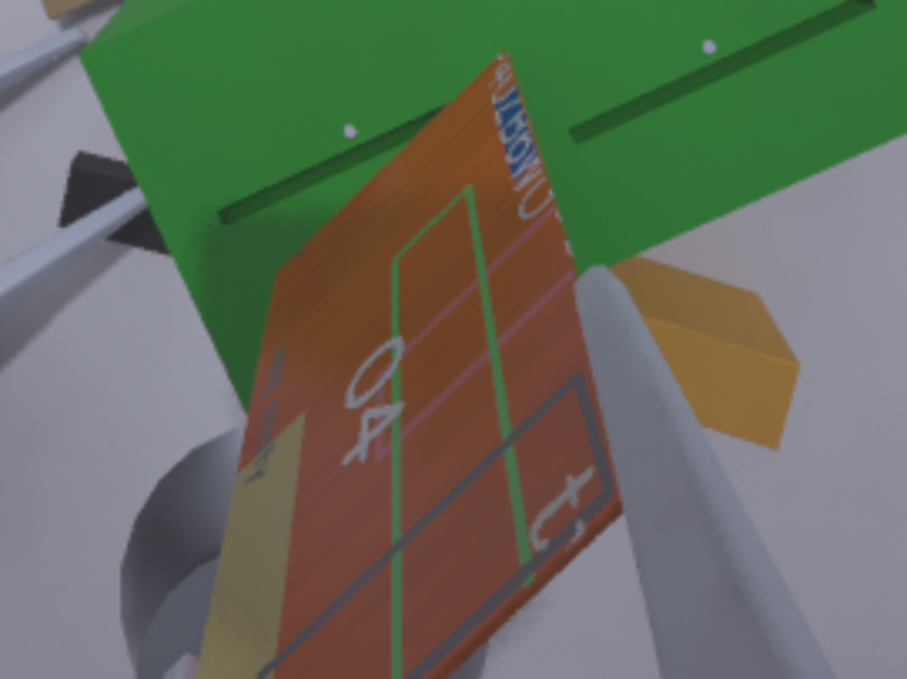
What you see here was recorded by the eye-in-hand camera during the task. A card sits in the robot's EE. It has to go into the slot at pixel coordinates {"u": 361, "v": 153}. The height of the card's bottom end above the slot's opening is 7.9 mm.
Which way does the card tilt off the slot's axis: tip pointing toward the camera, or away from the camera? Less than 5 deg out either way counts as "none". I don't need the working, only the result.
none

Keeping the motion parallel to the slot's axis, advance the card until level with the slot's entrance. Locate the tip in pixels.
(391, 140)

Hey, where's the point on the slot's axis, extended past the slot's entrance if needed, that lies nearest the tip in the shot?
(359, 176)

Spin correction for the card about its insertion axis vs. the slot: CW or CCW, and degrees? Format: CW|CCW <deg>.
CW 19

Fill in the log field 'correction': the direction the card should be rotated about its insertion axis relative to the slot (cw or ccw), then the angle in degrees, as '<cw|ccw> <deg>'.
cw 19

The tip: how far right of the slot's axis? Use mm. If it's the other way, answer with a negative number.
5

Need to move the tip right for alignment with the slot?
no

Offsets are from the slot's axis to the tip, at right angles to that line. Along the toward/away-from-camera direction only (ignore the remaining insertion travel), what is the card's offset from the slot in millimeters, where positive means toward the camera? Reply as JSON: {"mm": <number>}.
{"mm": 3}

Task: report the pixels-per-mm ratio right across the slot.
5.7

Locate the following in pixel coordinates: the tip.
(391, 162)

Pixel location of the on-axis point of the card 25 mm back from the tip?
(391, 251)

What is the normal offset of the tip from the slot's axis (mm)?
6
